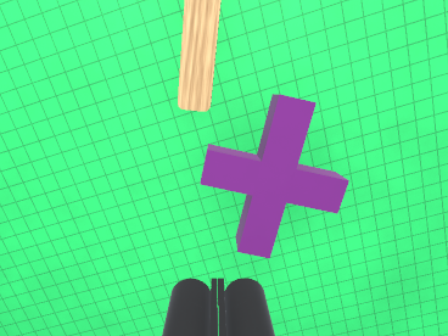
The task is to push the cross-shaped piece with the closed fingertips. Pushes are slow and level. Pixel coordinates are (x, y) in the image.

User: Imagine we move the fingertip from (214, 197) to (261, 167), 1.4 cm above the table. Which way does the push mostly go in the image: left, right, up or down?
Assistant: right

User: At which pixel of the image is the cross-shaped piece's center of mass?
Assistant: (271, 177)

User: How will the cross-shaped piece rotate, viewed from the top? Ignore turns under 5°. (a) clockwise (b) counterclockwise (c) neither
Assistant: a
